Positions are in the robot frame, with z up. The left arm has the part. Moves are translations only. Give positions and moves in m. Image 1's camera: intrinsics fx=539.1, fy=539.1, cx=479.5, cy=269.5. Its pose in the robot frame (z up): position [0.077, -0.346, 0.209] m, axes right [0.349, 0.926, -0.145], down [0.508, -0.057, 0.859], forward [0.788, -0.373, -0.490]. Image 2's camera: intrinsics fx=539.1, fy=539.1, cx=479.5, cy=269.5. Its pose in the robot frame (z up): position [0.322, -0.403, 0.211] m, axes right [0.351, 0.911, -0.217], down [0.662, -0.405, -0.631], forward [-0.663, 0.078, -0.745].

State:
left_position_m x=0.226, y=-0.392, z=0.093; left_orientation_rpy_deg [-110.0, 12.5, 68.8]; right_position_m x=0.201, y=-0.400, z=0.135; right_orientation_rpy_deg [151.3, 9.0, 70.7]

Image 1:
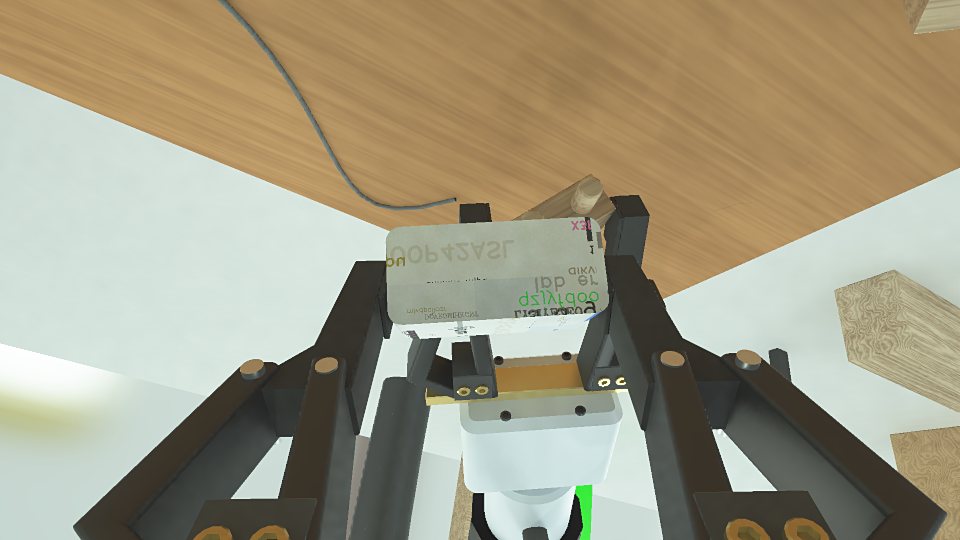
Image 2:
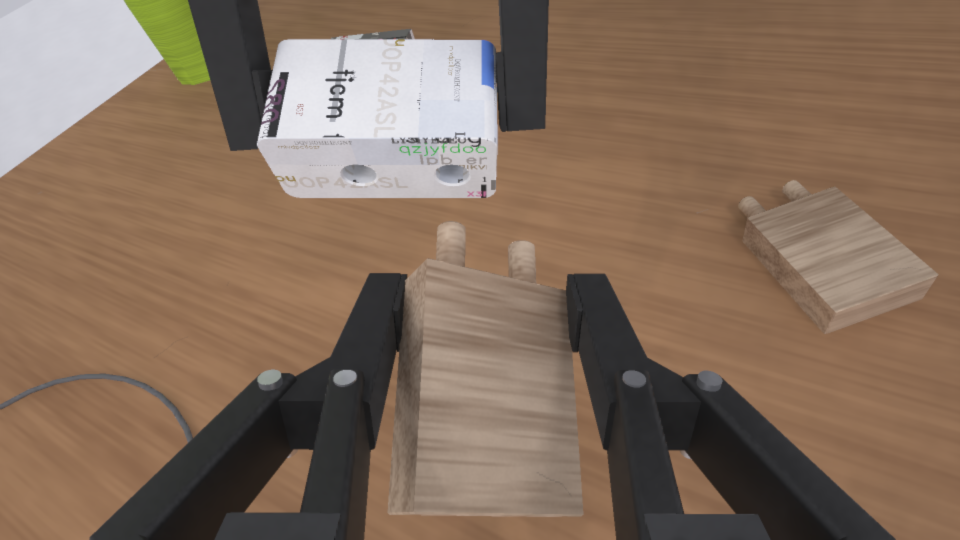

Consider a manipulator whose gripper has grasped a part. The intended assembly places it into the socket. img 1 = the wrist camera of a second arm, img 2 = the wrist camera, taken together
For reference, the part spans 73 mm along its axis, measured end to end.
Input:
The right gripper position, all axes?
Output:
x=0.201, y=-0.400, z=0.135
